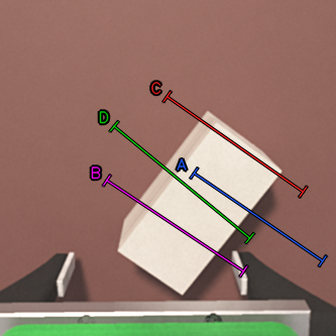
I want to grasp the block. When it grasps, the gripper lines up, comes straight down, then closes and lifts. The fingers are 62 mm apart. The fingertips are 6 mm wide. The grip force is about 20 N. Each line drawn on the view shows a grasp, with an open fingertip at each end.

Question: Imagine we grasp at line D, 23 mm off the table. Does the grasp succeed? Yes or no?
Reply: Yes
